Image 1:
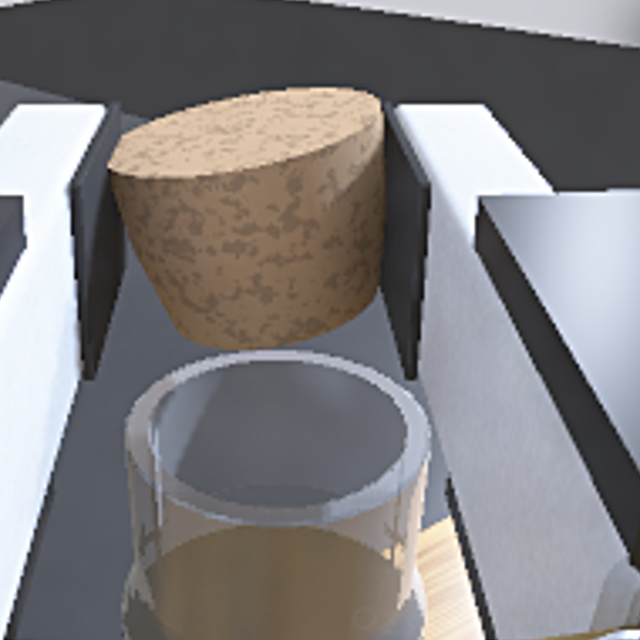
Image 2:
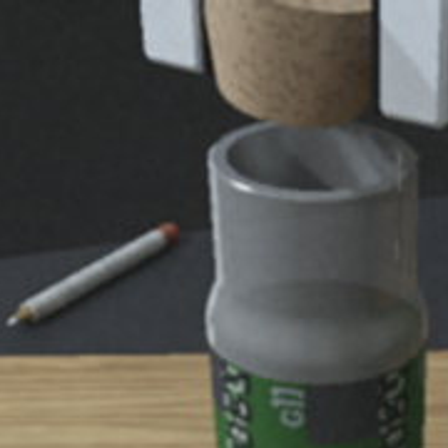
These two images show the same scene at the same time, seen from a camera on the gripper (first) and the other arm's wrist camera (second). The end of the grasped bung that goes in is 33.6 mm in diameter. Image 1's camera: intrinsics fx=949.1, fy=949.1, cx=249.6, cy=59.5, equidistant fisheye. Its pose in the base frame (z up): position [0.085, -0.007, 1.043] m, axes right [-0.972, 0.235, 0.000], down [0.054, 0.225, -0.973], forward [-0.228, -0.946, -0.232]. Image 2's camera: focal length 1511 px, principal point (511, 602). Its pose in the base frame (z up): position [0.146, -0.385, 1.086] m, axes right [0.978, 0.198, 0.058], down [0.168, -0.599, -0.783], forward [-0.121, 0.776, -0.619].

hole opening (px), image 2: (314, 155)
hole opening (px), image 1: (277, 425)
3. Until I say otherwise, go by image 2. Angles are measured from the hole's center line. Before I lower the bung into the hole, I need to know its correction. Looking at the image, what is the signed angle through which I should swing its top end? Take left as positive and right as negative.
7.8°
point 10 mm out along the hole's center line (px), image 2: (312, 105)
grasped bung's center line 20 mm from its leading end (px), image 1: (247, 158)
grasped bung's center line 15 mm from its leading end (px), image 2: (301, 12)
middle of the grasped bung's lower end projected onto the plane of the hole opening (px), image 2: (295, 169)
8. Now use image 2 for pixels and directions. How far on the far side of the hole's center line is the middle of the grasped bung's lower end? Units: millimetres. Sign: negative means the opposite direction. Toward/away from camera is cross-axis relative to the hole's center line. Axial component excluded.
-6.6
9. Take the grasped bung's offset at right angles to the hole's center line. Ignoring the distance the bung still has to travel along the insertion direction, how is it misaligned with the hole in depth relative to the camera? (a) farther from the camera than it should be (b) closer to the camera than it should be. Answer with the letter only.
b
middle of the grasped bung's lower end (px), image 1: (275, 298)
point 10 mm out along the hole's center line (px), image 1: (278, 363)
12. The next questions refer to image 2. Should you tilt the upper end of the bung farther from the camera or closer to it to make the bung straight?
farther
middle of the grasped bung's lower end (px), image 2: (292, 89)
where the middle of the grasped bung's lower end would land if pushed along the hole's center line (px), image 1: (274, 394)
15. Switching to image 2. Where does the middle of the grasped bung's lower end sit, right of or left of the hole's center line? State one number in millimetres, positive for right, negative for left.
-3.7
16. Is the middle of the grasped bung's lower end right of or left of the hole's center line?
left
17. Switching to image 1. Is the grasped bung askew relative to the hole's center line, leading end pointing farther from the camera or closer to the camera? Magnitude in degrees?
closer, 2.3 deg
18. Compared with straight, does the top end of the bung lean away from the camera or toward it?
away
